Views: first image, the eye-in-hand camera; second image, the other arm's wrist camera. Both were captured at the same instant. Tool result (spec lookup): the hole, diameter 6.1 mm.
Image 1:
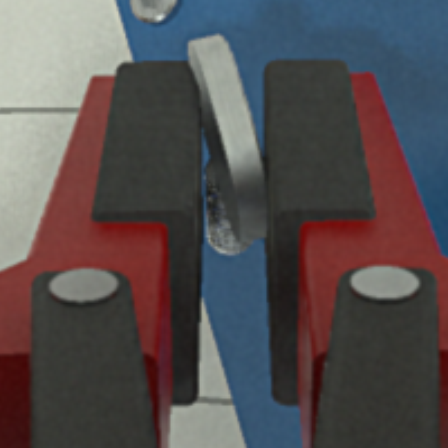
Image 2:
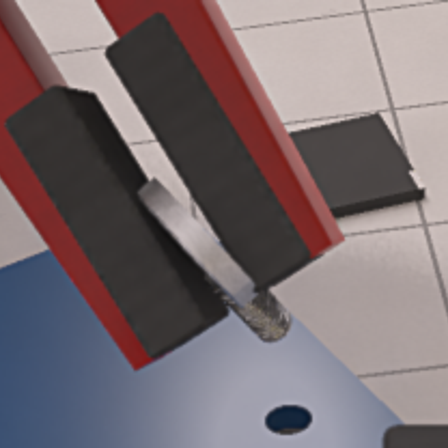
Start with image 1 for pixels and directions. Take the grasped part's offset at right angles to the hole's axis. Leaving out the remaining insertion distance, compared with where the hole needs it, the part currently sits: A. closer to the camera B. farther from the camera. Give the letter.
A
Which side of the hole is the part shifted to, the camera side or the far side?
The camera side, 1.4 mm.
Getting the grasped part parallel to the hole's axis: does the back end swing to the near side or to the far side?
far side
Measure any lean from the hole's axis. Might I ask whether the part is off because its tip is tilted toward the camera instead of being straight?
No
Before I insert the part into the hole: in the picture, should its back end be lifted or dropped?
Dropped
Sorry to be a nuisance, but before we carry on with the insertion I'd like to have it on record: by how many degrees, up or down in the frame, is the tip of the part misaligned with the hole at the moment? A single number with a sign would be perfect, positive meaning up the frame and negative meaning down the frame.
-24°
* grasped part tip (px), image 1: [231, 233]
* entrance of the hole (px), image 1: [281, 223]
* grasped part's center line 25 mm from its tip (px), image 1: [229, 113]
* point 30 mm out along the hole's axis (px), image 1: [144, 170]
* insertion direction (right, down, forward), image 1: [0.46, 0.18, 0.87]
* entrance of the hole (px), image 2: [288, 419]
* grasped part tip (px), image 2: [275, 326]
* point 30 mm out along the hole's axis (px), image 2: [271, 220]
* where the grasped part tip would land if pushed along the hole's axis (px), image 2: [282, 404]
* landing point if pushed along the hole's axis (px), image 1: [283, 252]
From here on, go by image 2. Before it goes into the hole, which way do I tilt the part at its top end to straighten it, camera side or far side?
Far side
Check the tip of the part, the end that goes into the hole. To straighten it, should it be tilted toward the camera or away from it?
Toward the camera
